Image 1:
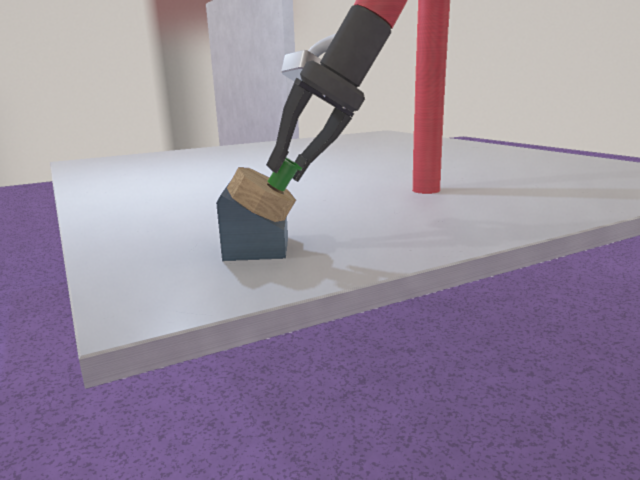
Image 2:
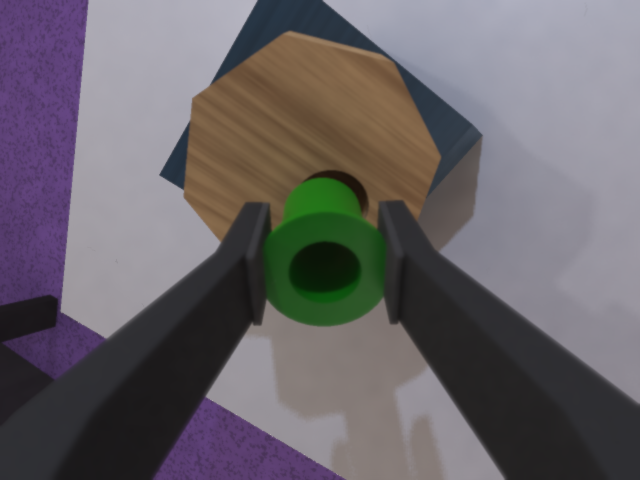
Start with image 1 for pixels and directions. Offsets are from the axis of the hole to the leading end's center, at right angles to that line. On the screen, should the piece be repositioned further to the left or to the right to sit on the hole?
It should be repositioned further to the right.
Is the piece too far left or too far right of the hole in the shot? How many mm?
Left, 1 mm
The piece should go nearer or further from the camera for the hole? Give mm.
Further, 3 mm.
